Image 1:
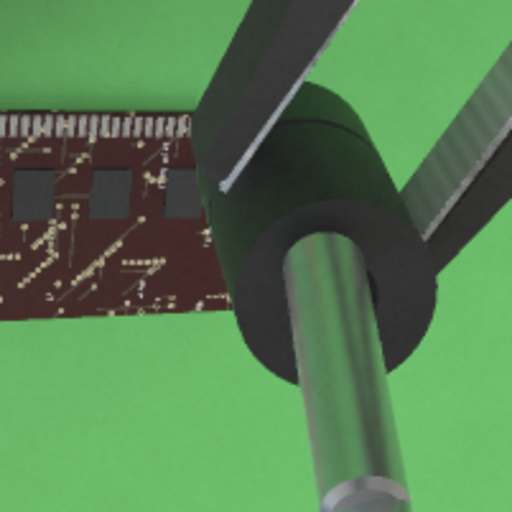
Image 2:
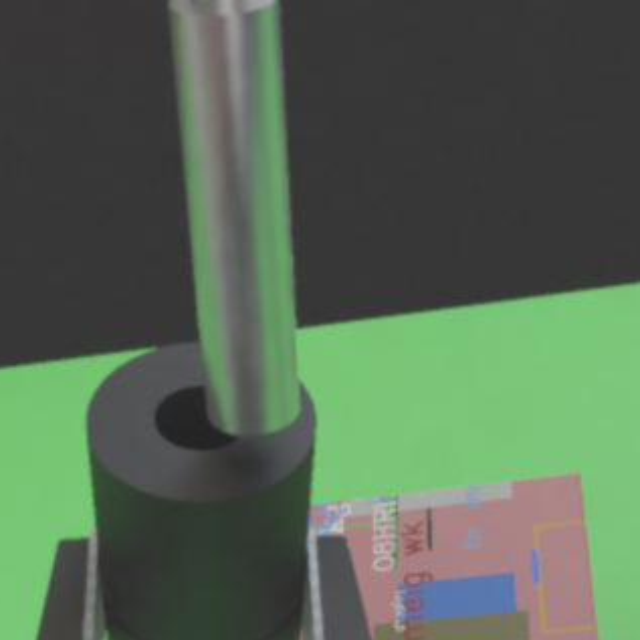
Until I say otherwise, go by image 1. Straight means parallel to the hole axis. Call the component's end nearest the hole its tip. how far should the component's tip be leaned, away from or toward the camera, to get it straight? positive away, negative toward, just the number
+10°
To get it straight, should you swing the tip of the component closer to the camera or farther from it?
farther
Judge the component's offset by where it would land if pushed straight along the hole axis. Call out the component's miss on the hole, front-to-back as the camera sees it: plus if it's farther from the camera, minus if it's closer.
-4.7 mm
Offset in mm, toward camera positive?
4.7 mm
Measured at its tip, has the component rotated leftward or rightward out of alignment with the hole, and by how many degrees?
Rightward, 7°
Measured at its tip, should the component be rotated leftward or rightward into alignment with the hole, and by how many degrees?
Leftward, 7°
